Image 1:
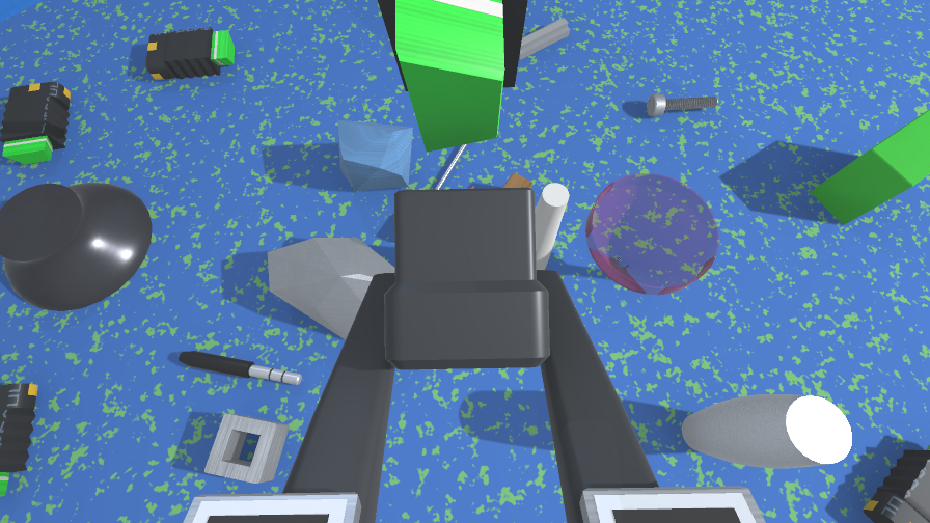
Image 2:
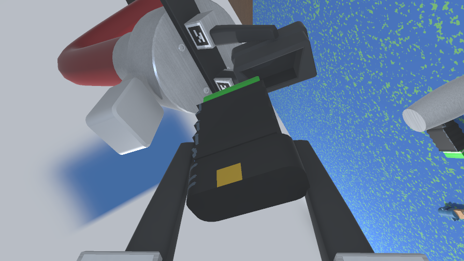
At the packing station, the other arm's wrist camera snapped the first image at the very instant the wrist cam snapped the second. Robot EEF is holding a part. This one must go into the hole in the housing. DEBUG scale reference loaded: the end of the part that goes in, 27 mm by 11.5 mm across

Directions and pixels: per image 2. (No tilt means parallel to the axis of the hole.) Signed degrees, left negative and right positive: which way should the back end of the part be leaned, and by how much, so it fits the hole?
-5°
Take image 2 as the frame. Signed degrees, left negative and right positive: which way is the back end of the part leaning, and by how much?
+5°
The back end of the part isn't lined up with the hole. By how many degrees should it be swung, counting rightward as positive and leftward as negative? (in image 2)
-5°
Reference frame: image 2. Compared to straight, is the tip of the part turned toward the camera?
No
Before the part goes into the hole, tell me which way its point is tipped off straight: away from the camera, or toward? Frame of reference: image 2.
Away
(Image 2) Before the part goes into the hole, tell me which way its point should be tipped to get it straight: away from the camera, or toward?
Toward
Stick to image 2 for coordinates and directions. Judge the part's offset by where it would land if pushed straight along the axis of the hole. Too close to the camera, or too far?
Too far.
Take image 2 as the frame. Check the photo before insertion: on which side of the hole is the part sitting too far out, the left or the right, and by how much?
The left, 19.8 mm
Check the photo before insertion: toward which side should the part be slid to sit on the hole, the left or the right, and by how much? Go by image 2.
The right, 19.8 mm
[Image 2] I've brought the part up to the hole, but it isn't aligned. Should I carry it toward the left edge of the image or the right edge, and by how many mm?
The right edge, 19.8 mm
